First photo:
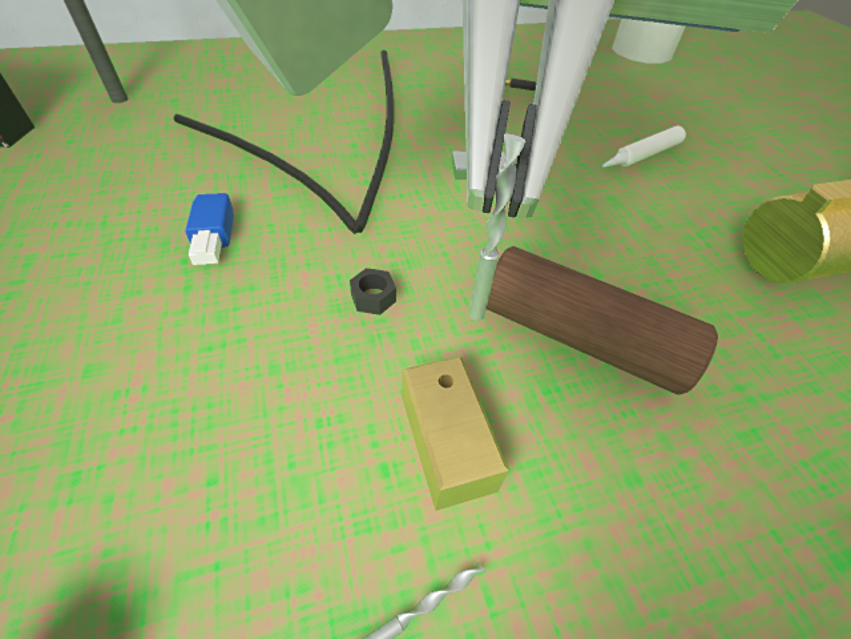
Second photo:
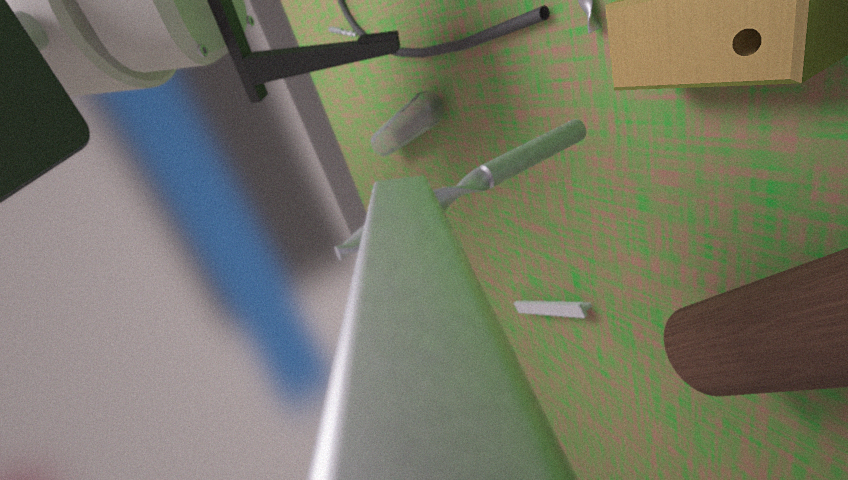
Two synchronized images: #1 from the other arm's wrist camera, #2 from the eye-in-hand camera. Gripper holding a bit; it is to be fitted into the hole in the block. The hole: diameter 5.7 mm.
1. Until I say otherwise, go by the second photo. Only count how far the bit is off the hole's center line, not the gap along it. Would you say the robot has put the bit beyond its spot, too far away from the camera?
Yes

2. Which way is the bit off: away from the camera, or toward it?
away
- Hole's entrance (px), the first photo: (446, 381)
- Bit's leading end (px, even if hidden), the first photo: (476, 315)
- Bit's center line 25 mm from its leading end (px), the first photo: (490, 248)
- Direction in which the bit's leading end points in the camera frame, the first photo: [-0.05, 0.64, 0.76]
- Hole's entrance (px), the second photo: (746, 42)
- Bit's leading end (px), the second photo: (578, 129)
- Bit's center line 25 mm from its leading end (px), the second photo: (478, 180)
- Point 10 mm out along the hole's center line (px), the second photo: (718, 57)
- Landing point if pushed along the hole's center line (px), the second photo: (715, 58)
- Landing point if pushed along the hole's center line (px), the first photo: (459, 394)

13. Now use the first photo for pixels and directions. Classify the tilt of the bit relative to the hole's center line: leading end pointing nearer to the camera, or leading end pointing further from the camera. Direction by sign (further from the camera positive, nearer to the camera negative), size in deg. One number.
0.0
